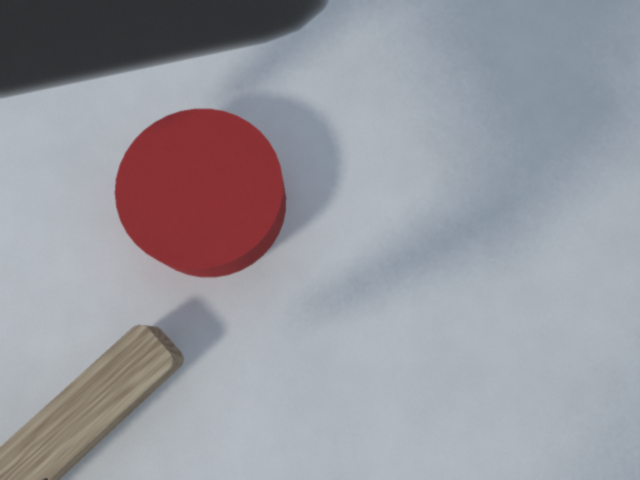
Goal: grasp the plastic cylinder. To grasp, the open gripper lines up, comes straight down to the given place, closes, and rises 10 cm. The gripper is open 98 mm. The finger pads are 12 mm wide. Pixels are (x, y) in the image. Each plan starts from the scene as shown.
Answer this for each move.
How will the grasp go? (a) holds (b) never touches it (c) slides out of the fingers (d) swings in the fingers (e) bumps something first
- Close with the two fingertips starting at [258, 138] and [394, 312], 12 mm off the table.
e
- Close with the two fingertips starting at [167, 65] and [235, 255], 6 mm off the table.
e
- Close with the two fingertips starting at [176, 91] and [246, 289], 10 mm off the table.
a
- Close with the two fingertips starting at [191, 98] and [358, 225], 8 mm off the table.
c
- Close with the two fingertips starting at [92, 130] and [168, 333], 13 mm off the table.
e
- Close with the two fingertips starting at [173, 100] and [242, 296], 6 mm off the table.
a
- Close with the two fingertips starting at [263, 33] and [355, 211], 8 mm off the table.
b
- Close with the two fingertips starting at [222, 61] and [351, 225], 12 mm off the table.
b
